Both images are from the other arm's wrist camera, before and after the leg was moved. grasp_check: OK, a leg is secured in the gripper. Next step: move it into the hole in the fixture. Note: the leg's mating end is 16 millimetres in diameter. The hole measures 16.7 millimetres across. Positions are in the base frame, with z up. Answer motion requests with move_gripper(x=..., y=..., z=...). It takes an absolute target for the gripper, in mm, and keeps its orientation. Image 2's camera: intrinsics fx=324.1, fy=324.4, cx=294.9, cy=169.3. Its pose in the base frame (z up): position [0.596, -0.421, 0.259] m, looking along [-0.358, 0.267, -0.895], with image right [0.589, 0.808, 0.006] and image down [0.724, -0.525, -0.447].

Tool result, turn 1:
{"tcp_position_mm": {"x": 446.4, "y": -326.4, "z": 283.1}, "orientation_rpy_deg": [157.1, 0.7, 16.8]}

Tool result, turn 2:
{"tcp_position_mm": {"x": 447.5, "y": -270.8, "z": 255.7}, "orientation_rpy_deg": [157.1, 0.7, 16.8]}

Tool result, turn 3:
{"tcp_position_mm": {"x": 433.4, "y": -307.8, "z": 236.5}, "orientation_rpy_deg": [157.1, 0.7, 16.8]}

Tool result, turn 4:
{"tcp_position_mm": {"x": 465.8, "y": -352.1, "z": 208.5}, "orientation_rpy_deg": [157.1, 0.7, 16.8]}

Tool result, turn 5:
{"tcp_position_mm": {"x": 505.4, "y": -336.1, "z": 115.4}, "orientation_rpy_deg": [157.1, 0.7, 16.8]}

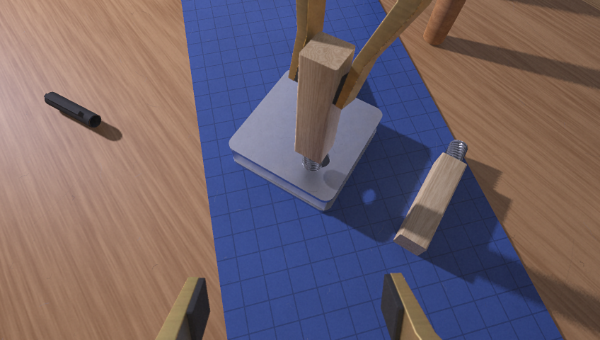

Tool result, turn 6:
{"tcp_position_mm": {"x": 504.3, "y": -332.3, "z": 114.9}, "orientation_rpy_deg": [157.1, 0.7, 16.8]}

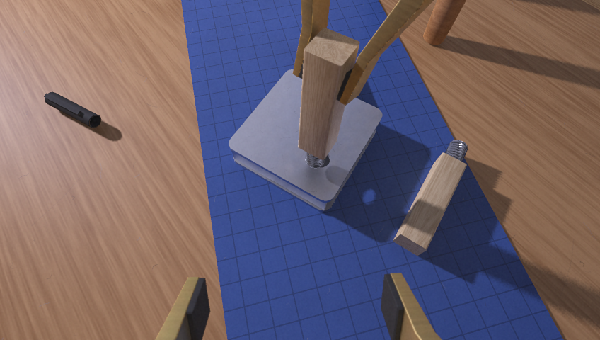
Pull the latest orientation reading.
[157.1, 0.7, 16.8]
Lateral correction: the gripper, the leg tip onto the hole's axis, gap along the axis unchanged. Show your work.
Now at {"x": 504.3, "y": -332.3, "z": 114.9}
Move by {"x": -2.1, "y": 7.4, "z": 0.0}
x: 504.3 - 2.1 = 502.2
y: -332.3 + 7.4 = -324.9
z: 114.9 + 0.0 = 114.9
Answer: move_gripper(x=502.2, y=-324.9, z=114.9)
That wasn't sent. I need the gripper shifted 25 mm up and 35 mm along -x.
move_gripper(x=469.3, y=-332.3, z=139.9)
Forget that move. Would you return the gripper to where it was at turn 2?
move_gripper(x=447.5, y=-270.8, z=255.7)
